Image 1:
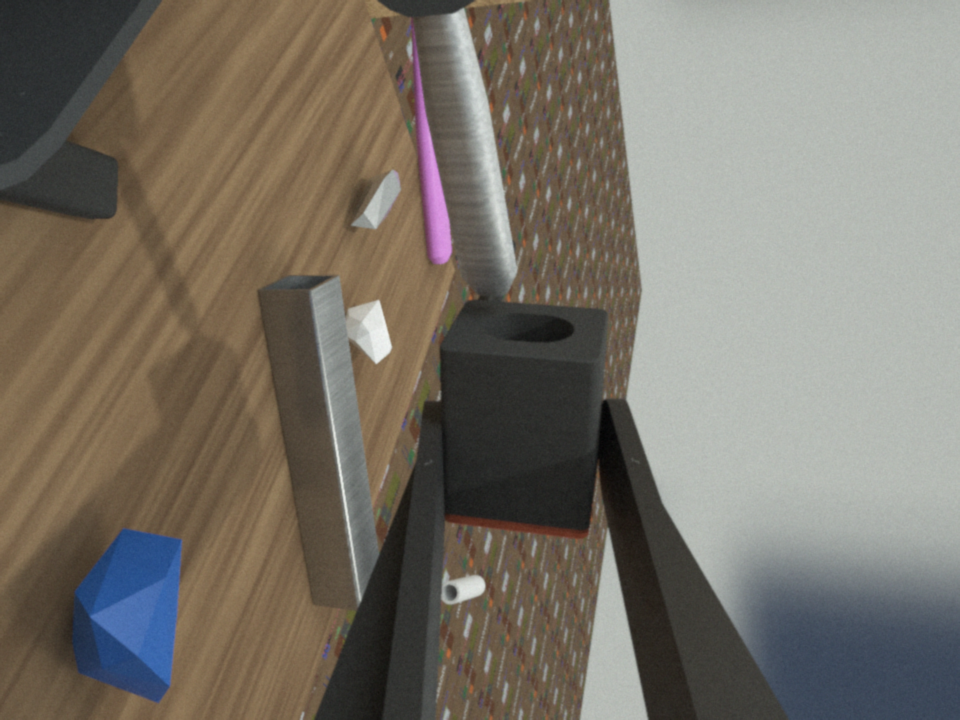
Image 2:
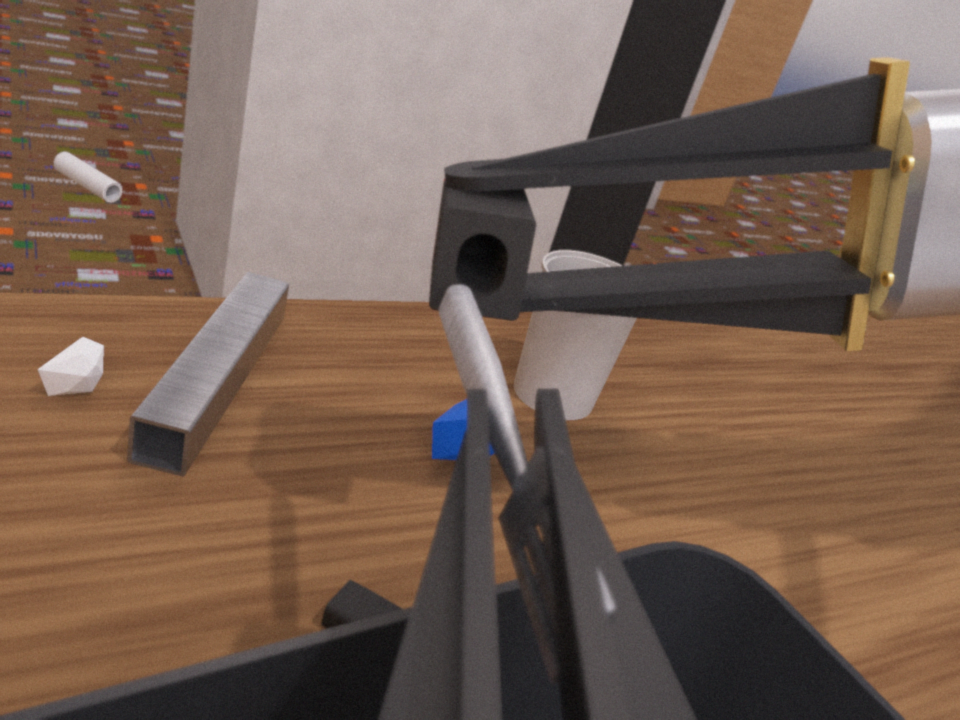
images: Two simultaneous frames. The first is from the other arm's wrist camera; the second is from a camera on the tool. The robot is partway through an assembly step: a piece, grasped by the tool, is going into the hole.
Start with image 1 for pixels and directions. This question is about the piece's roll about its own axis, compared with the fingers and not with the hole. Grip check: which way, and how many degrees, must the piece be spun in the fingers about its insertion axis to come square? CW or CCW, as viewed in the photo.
CCW 23°
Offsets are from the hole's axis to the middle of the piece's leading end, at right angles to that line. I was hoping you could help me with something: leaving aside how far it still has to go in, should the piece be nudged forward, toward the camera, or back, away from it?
forward
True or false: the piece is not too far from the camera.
False
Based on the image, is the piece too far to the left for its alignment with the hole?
Yes
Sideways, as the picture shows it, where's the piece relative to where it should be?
Too far left
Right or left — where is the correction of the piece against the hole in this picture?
Right
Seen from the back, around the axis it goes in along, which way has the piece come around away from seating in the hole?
Clockwise
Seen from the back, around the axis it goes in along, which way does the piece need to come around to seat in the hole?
Counterclockwise
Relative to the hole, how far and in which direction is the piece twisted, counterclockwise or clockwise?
It's twisted 13° clockwise.
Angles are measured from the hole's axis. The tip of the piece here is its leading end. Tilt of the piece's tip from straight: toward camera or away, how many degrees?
Away, 10°
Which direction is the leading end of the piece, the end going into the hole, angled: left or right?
right
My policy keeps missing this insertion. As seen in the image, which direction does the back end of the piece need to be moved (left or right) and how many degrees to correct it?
Right, 10 degrees
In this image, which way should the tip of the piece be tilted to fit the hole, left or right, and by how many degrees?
Left, 10 degrees
